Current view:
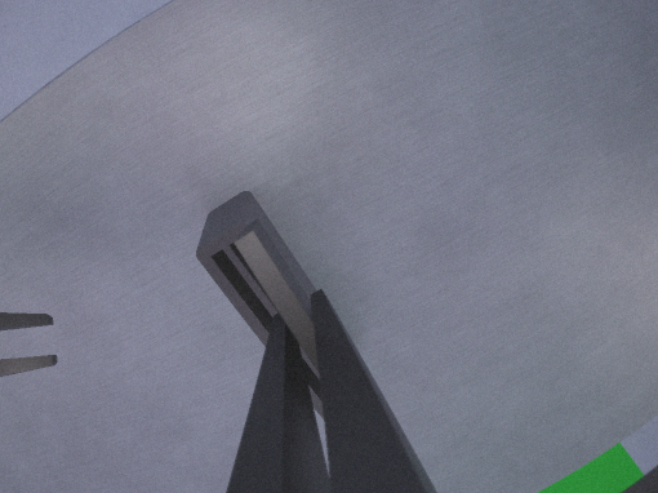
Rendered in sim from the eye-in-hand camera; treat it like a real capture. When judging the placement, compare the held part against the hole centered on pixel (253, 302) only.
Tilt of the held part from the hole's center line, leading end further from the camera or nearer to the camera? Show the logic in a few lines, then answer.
If it were straight, the held part would be seen about 27° from end-on
It's seen about 10° from end-on
Its back end leans 27 - 10 = 17° nearer to the camera, so its leading end points further from the camera
Answer: further

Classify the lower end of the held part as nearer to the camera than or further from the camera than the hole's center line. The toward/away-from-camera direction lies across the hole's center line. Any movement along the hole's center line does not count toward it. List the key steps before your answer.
Leading end at (288, 279), hole at (253, 302)
Gap along the axis ≈ 9.7 mm
Pushed straight in, it lands at (287, 271)
Its miss has a component of 29.0 px nearer to the camera
Scale that way ≈ 1.66 px/mm
Offset = 29.0 / 1.66 = 17.5 mm
Answer: nearer

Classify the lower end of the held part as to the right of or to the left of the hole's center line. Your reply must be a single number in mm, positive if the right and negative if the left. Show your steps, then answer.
Leading end at (288, 279), hole at (253, 302)
Gap along the axis ≈ 9.7 mm
Pushed straight in, it lands at (287, 271)
Its miss has a component of 36.5 px to the right
Scale that way ≈ 1.87 px/mm
Offset = 36.5 / 1.87 = 19.5 mm
Answer: 19.5

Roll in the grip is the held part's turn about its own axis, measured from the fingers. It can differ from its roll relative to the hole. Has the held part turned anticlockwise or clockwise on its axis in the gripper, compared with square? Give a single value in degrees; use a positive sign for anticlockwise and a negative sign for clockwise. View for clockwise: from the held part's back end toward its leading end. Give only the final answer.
1
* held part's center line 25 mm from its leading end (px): (291, 288)
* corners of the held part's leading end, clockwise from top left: (246, 225), (257, 218), (328, 330), (318, 336)
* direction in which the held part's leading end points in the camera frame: [0.01, -0.10, 1.00]
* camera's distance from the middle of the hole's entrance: 24.5 cm
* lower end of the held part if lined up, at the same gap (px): (253, 311)
